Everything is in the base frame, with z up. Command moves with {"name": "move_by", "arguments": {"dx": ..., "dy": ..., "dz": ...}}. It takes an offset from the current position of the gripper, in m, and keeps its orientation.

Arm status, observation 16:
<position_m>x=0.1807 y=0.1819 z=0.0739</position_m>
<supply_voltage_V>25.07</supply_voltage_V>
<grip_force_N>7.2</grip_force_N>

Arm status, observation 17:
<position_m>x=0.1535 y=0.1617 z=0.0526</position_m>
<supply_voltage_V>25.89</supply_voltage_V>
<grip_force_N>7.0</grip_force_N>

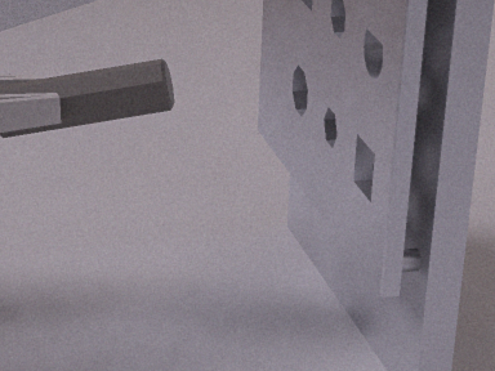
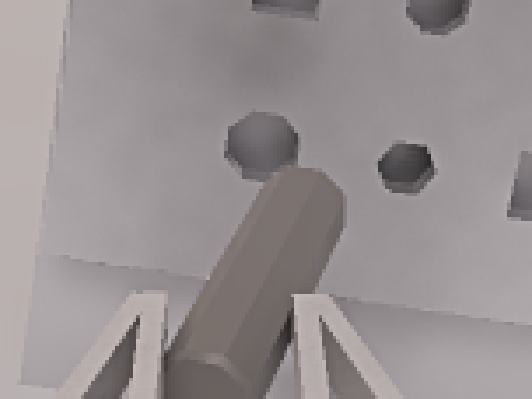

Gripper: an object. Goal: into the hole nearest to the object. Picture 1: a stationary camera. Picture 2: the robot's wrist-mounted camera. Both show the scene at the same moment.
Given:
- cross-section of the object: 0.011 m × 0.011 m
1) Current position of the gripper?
x=0.1535 y=0.1617 z=0.0526

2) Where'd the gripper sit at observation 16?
x=0.1807 y=0.1819 z=0.0739
